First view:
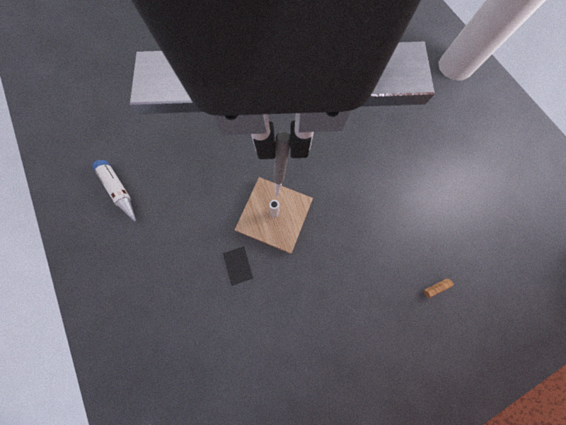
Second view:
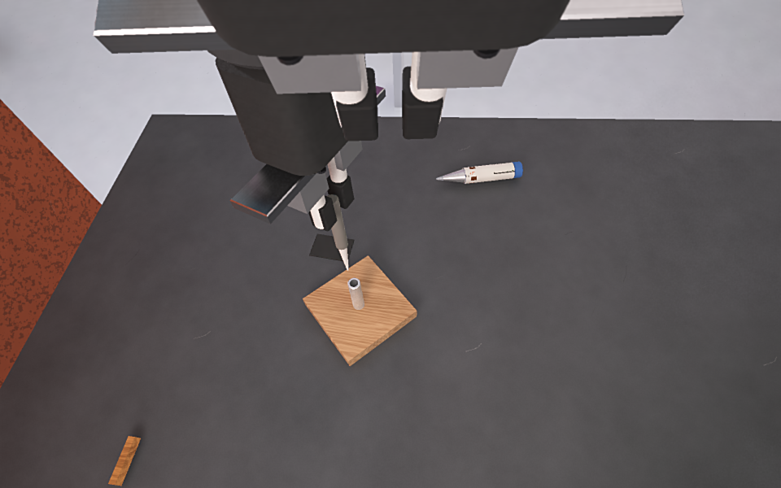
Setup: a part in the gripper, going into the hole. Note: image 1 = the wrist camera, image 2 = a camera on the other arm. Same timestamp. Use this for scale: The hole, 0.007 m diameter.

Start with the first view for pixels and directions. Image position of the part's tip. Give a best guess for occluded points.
(276, 197)
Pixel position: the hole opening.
(274, 204)
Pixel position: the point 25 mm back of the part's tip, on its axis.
(277, 186)
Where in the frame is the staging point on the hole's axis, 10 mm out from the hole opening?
(274, 201)
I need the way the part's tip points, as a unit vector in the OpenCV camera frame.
[-0.07, 0.29, 0.95]
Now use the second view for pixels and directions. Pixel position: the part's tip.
(347, 269)
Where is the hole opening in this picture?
(353, 283)
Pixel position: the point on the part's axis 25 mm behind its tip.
(344, 253)
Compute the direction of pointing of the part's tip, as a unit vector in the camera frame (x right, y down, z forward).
[0.02, 0.50, 0.87]
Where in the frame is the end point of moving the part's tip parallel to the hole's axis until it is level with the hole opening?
(351, 285)
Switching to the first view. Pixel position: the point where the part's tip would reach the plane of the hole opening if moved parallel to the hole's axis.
(276, 204)
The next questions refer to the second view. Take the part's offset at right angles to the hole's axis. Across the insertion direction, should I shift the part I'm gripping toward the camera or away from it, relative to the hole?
I should shift it away from the camera.
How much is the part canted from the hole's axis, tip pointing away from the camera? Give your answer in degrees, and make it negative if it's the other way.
3.8
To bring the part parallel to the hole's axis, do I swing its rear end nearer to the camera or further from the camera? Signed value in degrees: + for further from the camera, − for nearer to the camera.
3.8
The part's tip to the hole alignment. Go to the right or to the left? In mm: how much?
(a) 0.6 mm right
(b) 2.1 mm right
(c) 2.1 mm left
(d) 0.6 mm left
b
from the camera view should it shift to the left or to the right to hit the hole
to the right
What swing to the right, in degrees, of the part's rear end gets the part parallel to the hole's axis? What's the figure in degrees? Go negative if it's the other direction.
-0.2
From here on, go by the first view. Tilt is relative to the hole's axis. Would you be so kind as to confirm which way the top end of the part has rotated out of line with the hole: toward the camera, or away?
Away
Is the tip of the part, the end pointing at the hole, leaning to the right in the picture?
No
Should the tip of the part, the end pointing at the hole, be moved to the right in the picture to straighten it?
Yes
